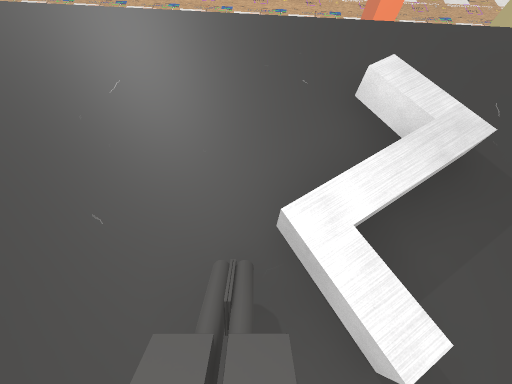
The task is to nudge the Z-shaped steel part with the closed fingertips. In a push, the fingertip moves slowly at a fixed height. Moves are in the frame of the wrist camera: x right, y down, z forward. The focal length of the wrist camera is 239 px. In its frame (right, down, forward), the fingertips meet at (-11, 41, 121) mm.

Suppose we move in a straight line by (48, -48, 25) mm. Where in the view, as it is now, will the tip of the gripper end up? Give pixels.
(315, 180)

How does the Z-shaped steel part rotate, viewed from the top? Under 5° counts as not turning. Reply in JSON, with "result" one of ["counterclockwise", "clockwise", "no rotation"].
{"result": "clockwise"}
